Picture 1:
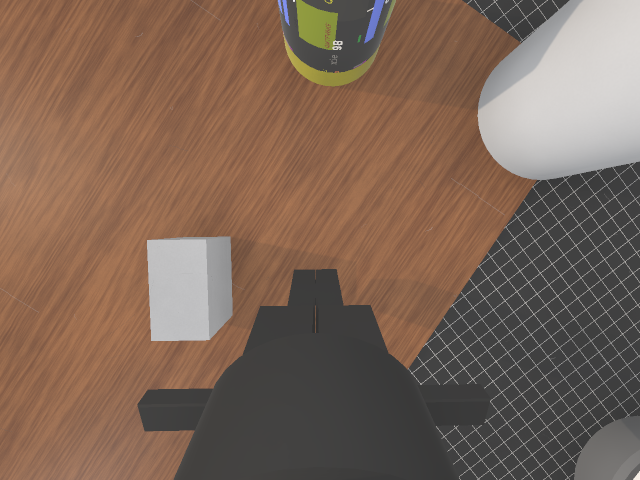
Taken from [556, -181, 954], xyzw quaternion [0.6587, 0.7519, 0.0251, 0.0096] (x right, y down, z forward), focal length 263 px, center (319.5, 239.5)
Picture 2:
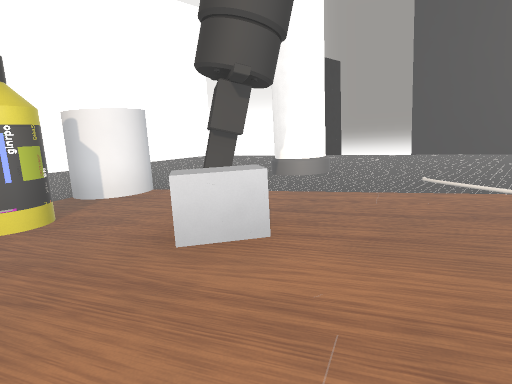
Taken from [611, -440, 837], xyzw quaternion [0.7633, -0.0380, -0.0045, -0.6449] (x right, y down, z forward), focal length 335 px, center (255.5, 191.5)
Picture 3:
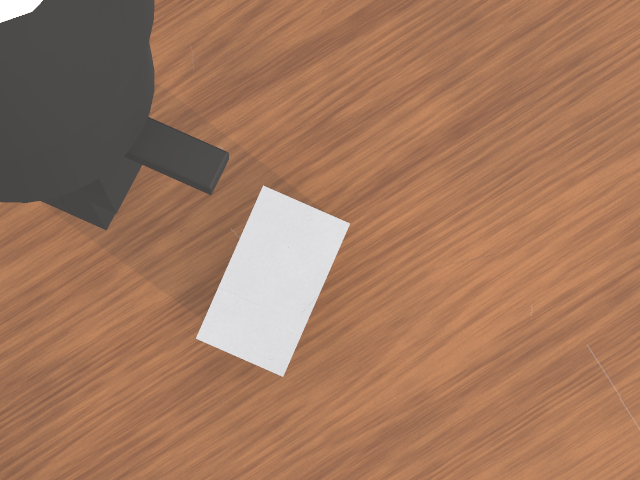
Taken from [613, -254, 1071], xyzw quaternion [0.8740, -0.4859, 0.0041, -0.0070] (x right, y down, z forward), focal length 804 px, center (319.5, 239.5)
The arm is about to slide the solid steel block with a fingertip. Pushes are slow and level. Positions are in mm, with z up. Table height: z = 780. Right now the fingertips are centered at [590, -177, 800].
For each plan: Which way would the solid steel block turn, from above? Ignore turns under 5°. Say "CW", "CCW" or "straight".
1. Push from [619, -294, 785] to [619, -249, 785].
CCW
